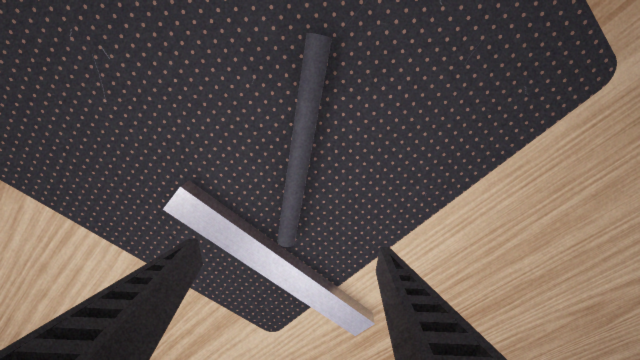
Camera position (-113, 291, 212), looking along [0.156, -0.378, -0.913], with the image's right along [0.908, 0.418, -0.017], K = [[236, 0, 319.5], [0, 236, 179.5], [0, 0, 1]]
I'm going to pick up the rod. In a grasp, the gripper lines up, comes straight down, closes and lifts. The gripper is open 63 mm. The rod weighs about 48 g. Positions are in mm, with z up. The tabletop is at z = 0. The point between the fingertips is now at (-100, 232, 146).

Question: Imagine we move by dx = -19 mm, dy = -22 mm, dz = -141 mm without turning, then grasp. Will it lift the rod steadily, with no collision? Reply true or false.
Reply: true

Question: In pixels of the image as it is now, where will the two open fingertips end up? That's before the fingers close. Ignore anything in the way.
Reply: (248, 156) and (316, 159)
